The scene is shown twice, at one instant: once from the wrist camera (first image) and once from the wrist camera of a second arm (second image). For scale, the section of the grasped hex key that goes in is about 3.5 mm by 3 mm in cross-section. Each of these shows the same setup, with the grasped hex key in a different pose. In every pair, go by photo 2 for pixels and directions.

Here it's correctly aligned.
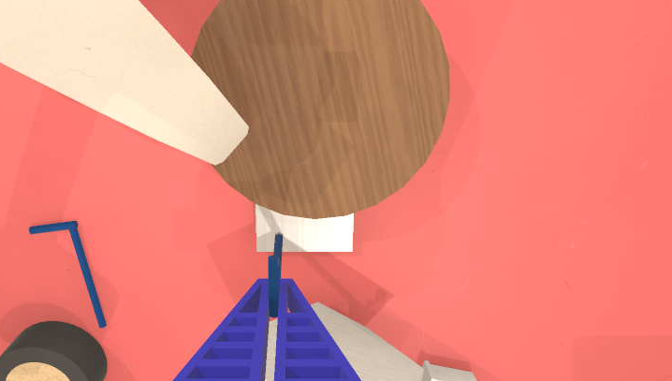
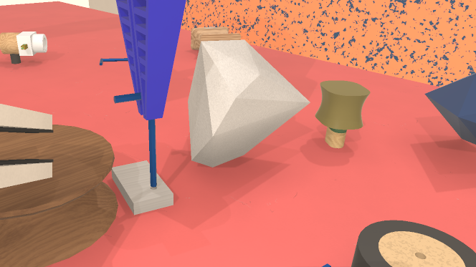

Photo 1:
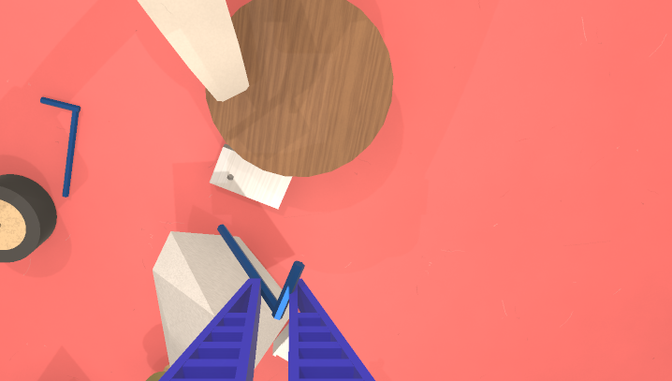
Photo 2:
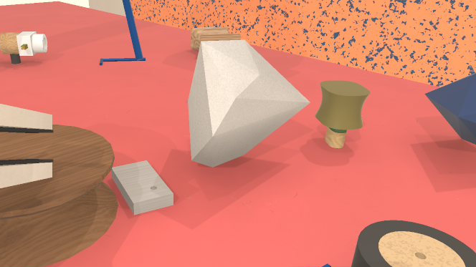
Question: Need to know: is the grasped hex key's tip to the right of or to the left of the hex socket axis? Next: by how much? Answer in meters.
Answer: Left, 0.004 m

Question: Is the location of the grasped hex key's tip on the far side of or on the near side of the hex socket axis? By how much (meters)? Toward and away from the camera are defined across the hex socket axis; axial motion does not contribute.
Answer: Far side, 0.003 m

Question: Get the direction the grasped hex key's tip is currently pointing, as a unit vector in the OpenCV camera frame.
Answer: [0.23, 0.97, -0.02]

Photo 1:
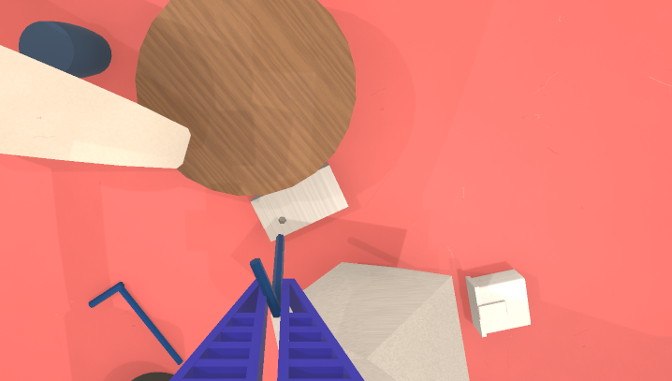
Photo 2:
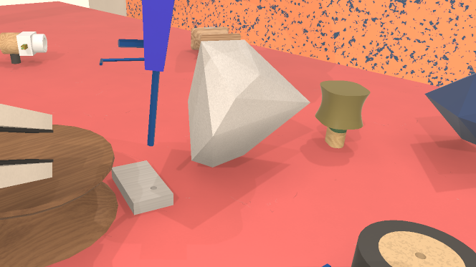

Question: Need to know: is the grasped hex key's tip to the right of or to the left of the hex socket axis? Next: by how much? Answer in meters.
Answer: Left, 0.001 m

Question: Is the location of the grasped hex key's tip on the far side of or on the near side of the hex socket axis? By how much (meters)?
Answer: 0.000 m

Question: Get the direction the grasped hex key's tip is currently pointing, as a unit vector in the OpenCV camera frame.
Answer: [-0.11, 0.89, 0.45]

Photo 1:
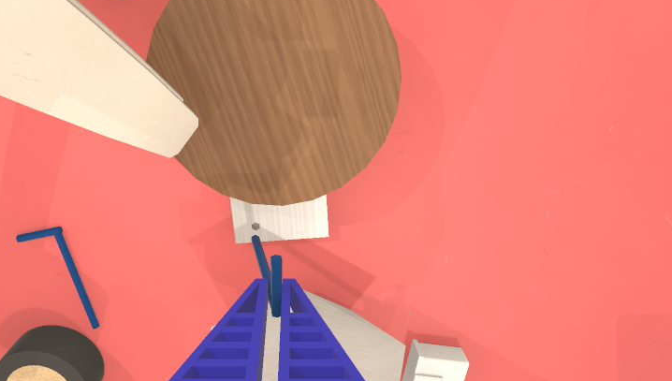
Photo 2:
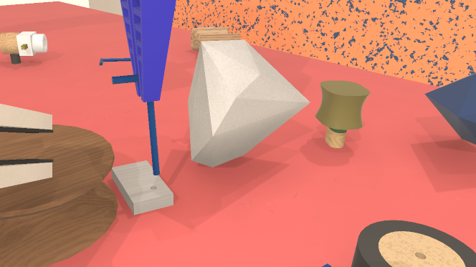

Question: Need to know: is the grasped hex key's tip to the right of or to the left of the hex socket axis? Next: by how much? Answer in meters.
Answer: Right, 0.002 m

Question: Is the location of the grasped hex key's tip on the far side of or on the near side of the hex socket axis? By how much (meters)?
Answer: Far side, 0.001 m

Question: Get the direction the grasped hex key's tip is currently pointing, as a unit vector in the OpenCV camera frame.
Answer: [0.06, 0.96, 0.26]

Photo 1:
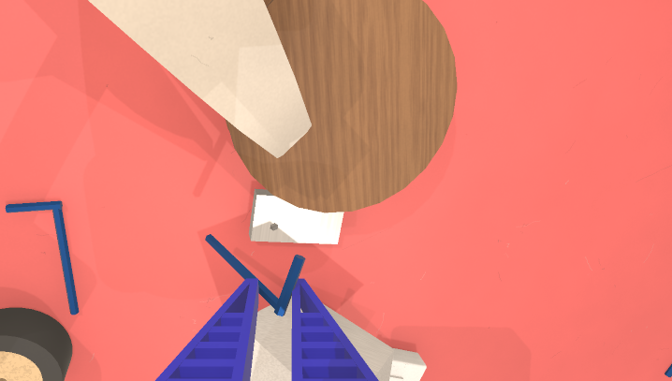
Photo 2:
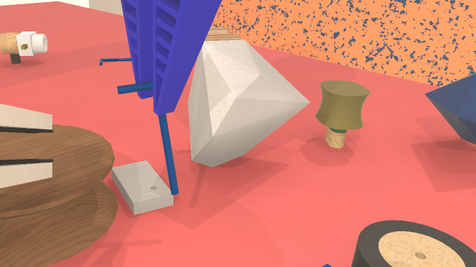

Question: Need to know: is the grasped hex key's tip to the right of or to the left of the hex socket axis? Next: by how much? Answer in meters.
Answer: Right, 0.010 m

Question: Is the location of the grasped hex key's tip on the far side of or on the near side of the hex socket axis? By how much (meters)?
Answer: Near side, 0.025 m

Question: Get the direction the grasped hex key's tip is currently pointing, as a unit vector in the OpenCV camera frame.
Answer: [0.16, 0.98, 0.08]
